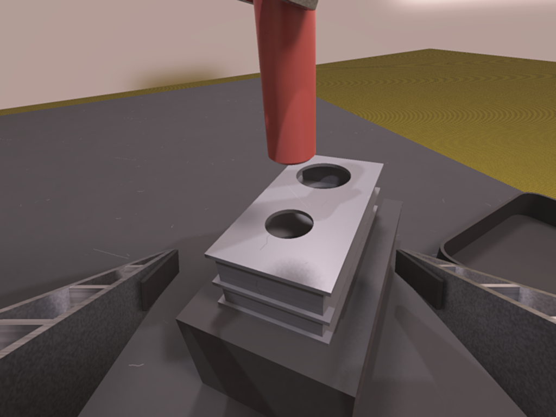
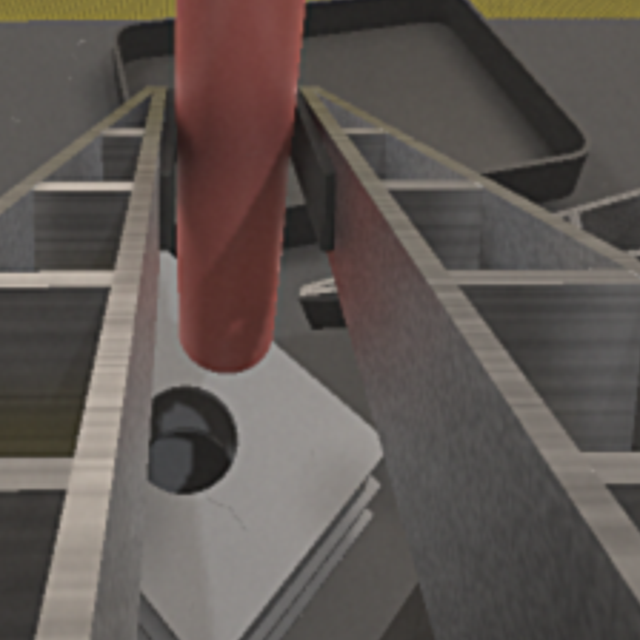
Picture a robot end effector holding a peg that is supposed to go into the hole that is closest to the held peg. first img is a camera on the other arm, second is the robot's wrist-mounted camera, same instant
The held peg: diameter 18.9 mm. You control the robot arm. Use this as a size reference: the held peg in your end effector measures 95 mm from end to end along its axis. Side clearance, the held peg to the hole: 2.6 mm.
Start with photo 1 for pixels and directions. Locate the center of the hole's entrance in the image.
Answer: [289, 223]
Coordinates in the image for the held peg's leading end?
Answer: [291, 156]
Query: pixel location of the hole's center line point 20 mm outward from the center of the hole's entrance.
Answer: [286, 188]
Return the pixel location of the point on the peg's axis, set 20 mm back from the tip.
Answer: [289, 105]
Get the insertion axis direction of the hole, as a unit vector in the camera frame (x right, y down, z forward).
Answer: [0.07, 0.83, 0.56]
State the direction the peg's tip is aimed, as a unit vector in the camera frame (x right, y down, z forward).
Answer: [0.07, 0.83, 0.56]
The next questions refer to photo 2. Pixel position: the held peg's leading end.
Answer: [225, 333]
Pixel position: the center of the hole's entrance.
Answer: [184, 437]
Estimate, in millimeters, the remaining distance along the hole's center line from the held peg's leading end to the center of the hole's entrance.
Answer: 38.9 mm
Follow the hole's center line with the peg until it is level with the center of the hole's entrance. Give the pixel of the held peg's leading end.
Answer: [221, 437]
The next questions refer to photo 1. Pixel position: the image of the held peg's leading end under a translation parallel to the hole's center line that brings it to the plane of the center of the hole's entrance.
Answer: [295, 232]
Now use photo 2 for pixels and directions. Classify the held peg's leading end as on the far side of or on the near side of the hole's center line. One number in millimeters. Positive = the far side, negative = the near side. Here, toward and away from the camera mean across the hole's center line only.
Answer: 0.2
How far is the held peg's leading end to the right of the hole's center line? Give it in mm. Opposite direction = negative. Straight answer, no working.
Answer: 8.2
